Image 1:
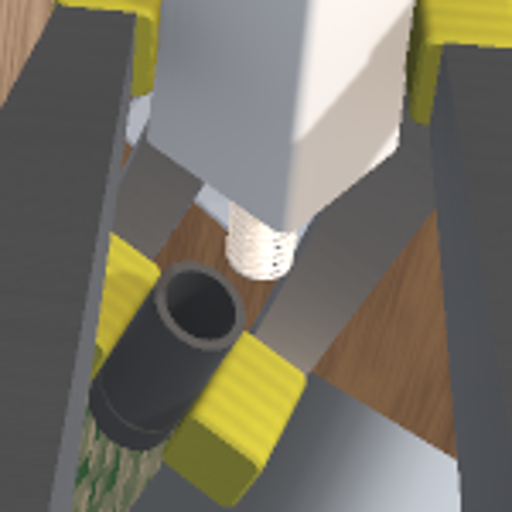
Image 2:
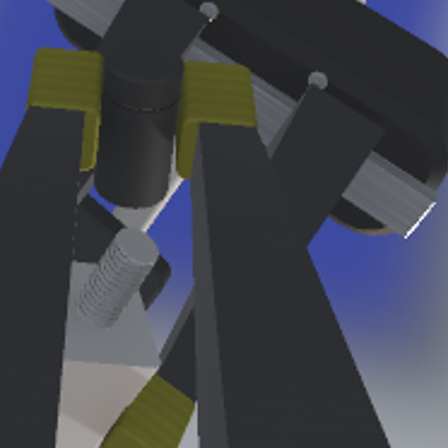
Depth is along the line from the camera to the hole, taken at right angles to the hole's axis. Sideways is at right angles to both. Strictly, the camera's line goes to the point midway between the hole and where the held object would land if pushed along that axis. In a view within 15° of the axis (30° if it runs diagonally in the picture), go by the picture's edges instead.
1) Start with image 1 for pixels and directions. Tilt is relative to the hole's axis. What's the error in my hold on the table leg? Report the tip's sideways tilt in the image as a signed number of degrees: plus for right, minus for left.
20.2°

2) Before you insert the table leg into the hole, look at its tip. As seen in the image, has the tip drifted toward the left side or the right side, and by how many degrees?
The right side, 20.2 degrees

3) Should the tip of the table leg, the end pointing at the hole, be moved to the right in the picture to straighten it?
No

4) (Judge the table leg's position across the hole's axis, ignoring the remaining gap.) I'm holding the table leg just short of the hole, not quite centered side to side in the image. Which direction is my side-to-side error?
Rightward.

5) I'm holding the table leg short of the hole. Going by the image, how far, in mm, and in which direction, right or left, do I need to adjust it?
2.4 mm, left

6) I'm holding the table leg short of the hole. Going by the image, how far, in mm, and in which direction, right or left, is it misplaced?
2.4 mm, right
